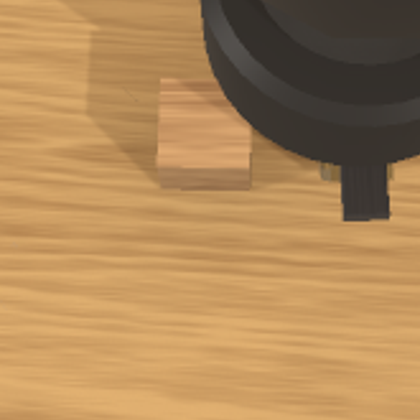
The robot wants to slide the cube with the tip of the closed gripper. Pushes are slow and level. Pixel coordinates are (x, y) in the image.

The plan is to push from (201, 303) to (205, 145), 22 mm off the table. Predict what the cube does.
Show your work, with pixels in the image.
In the image, it goes mostly up.
The center of mass is at (205, 135). Projected to the push's height, it's at (205, 129).
The push's line passes through the center of mass.
Pushing up, through the center of mass, slides it with almost no turn.
Answer: It slides along with almost no turn.
